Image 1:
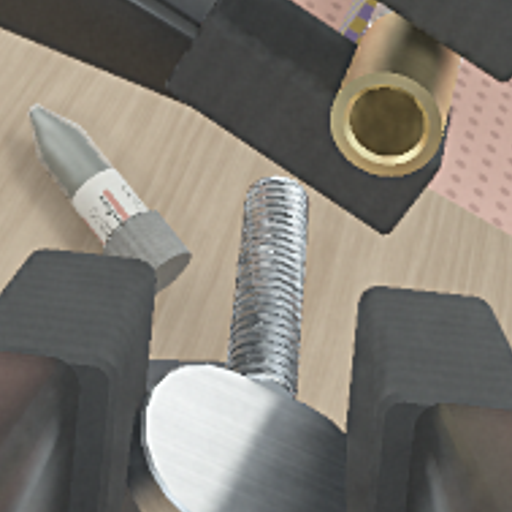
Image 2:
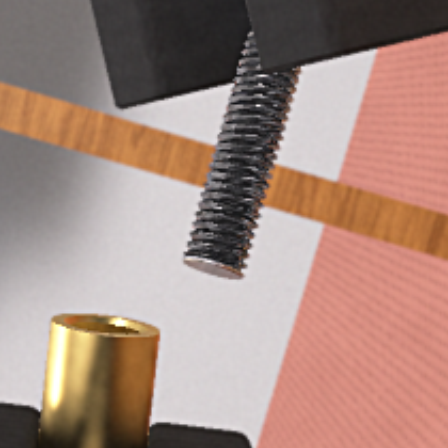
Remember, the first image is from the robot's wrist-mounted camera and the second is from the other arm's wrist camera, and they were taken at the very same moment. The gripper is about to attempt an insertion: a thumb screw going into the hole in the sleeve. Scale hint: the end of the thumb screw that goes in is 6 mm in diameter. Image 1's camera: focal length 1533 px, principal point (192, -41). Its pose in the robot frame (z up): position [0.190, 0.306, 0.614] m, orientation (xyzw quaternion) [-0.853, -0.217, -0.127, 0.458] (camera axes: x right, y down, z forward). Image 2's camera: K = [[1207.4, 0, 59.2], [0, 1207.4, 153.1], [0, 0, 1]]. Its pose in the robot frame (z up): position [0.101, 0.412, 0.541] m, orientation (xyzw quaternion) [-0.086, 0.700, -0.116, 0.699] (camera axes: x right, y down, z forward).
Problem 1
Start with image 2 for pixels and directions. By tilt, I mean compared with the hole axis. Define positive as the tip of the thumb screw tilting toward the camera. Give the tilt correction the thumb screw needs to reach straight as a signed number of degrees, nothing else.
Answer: -16
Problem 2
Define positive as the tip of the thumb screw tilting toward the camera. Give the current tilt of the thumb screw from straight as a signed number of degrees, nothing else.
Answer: 16
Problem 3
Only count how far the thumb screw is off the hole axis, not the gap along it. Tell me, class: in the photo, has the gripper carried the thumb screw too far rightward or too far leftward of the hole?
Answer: It has carried it too far rightward.
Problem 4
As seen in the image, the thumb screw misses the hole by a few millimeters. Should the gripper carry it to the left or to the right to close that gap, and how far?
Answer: To the left, 9.2 mm
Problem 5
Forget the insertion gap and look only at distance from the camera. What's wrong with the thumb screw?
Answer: Too close to the camera.
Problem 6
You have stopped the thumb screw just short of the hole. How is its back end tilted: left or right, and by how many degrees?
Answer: Right, 10°
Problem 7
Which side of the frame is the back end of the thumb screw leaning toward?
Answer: Right
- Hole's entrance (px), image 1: (385, 124)
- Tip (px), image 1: (277, 198)
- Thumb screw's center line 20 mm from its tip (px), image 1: (261, 374)
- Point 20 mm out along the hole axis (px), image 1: (351, 224)
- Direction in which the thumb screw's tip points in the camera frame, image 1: [0.11, -0.58, 0.81]
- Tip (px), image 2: (212, 270)
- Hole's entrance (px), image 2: (105, 324)
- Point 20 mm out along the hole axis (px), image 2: (128, 115)
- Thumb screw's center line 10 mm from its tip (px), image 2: (241, 167)
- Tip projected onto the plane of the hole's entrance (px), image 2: (203, 346)
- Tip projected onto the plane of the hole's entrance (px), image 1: (292, 165)
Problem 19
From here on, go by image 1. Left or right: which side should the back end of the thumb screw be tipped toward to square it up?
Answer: Left
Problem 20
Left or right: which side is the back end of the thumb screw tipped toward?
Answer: Right
